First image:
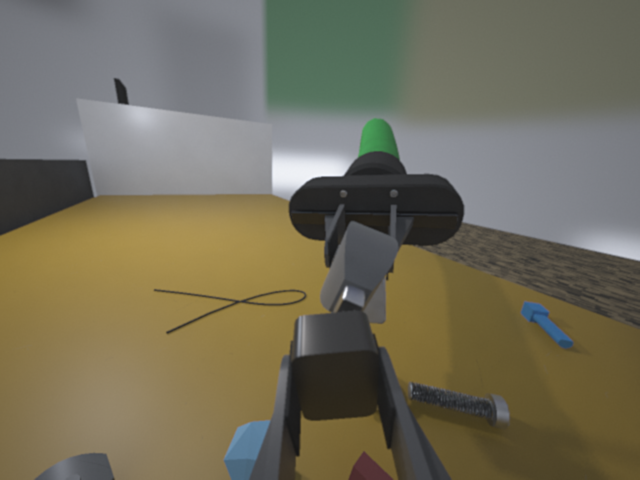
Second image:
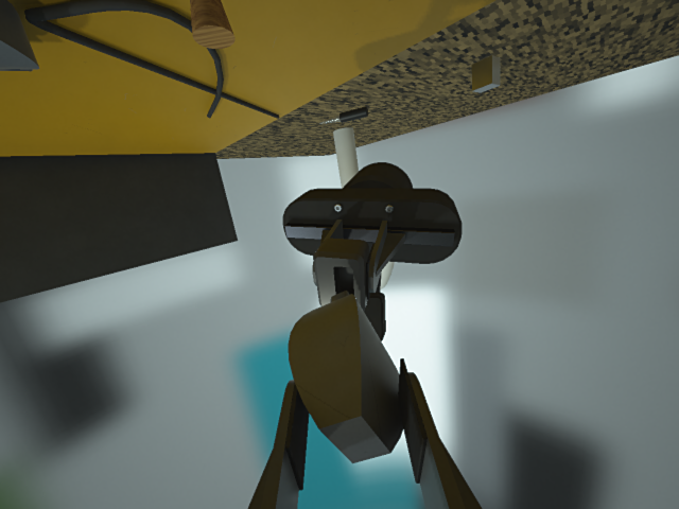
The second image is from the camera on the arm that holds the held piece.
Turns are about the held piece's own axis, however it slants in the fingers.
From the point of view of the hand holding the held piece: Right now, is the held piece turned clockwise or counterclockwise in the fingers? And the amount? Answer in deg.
Counterclockwise, 23°
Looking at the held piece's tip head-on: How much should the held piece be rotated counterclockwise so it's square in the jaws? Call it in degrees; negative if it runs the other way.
+23
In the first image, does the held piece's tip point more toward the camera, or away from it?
Toward
